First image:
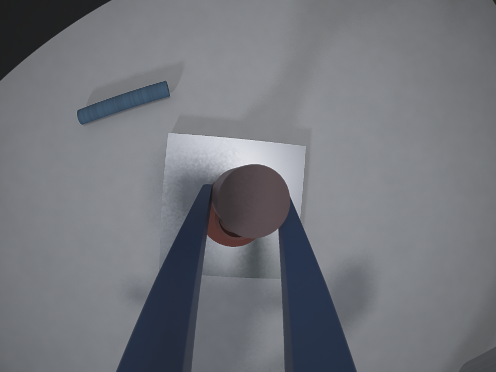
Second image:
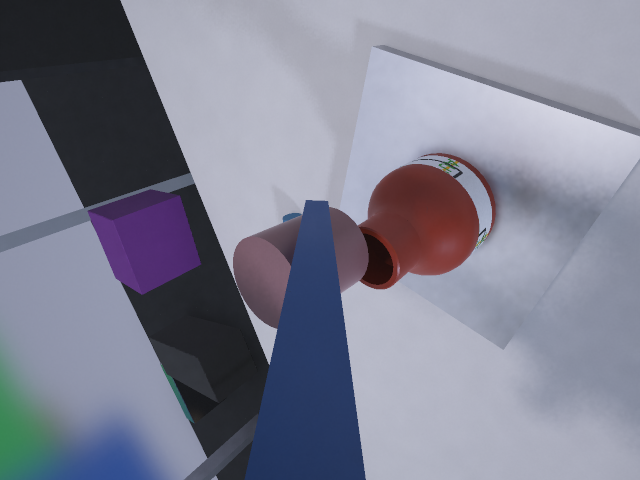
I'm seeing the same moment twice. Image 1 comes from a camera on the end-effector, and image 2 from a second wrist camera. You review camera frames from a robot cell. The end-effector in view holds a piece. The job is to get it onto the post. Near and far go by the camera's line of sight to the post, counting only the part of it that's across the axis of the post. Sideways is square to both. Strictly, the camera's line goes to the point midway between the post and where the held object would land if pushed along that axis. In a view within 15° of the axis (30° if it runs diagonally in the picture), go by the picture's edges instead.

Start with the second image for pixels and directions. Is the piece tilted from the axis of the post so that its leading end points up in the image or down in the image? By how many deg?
down, 3°
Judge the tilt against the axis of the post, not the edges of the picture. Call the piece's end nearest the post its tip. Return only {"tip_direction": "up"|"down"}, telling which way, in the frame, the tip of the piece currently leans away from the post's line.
{"tip_direction": "down"}
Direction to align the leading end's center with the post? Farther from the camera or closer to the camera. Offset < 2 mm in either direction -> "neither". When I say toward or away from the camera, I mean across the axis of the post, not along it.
closer
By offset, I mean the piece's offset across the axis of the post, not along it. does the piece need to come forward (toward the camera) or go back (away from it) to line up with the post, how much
forward, 6.0 mm
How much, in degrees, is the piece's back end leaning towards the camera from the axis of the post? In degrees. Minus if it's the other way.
5
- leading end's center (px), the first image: [240, 196]
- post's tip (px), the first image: [237, 219]
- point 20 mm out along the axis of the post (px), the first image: [240, 225]
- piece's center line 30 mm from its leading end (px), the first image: [254, 201]
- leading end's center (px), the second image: [333, 247]
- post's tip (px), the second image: [368, 259]
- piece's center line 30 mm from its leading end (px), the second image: [269, 281]
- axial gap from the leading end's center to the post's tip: 4.3 mm
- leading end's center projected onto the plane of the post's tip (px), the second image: [341, 241]
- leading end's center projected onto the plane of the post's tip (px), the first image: [239, 196]
